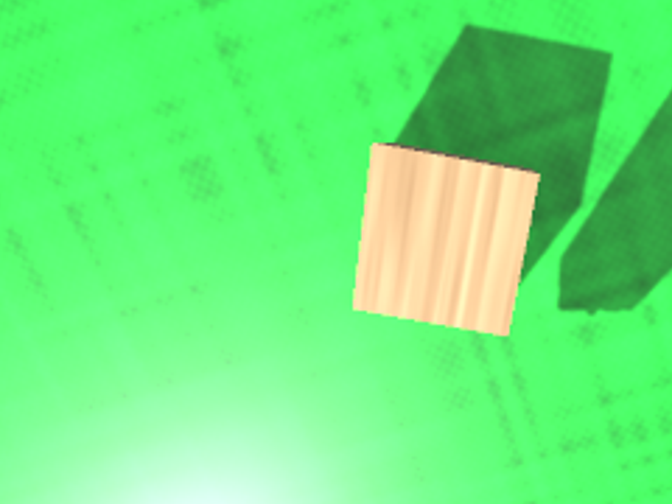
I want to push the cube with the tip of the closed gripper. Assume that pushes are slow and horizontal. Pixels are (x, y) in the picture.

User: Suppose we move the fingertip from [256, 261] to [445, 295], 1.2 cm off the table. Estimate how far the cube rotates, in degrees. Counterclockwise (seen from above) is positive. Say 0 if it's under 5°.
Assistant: 49
